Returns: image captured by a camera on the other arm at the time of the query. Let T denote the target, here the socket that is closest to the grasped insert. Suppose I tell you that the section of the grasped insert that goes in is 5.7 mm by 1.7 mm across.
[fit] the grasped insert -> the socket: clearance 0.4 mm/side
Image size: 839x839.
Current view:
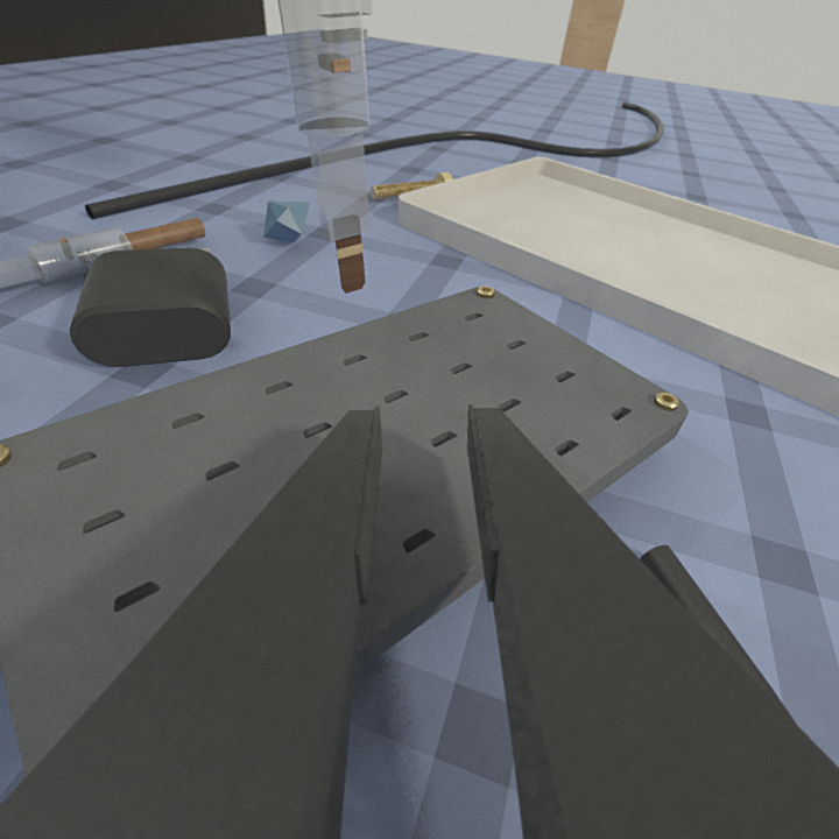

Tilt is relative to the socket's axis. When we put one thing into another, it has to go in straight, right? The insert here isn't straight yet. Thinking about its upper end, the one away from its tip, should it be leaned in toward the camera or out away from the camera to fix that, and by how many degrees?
Out away from the camera, 2.2 degrees.
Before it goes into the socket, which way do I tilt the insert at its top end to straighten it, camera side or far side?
Far side
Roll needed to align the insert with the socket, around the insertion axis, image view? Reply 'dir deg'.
ccw 7.9
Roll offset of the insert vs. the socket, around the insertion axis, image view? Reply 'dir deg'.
cw 7.9
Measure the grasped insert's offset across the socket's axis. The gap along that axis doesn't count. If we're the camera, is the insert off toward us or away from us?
toward us
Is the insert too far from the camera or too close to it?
Too close to the camera, by 1 mm.
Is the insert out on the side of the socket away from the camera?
No
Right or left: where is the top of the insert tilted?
left
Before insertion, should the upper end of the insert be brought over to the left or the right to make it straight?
right
